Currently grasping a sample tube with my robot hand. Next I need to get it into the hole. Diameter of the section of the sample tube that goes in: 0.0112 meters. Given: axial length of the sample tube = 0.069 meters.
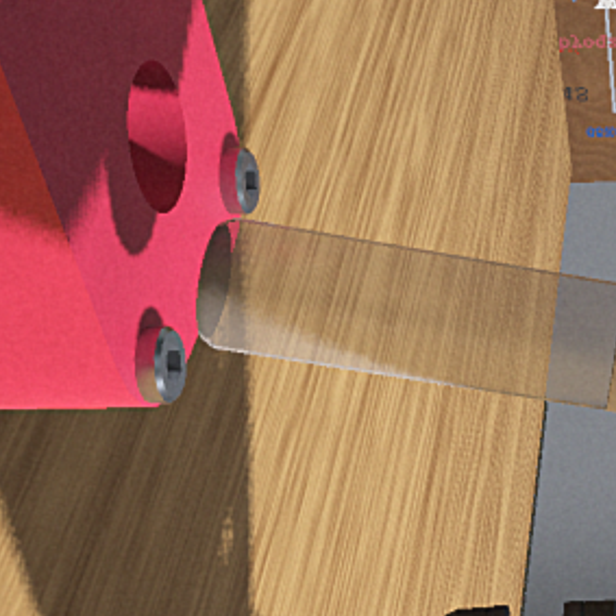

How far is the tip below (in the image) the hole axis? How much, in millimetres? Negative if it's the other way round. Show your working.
Tip at (214, 281), hole at (158, 137)
Gap along the axis ≈ 7.7 mm
Pushed straight in, it lands at (120, 282)
Its miss has a component of 144.7 px down in the image
Scale that way ≈ 11.68 px/mm
Offset = 144.7 / 11.68 = 12.4 mm
Final answer: 12.4

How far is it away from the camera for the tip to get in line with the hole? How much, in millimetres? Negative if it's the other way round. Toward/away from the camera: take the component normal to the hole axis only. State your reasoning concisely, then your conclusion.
Tip at (214, 281), hole at (158, 137)
Gap along the axis ≈ 7.7 mm
Pushed straight in, it lands at (120, 282)
Its miss has a component of 47.1 px towards the camera
Scale that way ≈ 4.6 px/mm
Offset = 47.1 / 4.6 = 10.2 mm
Final answer: 10.2

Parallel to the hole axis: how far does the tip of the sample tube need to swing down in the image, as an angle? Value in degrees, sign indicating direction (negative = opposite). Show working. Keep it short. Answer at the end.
Tip at (214, 281)
30 mm back along its center line: (572, 340)
If it were straight, that would be at (575, 277)
The difference has a component of 64.8 px down in the image
At about 11.64 px/mm, that's 64.8 / 11.64 = 5.6 mm
Its back end leans asin(5.6 / 30) = 11° that way, so its tip points up in the image
Final answer: 11

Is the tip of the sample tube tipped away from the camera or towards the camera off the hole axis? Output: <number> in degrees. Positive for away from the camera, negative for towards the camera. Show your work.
If it were straight, the sample tube would be seen about 71° from end-on
It's seen about 76° from end-on
Its back end leans 76 - 71 = 5° away from the camera, so its tip points towards the camera
Final answer: -5
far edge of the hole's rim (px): (186, 140)
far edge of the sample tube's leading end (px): (230, 277)
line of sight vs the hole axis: 70 deg
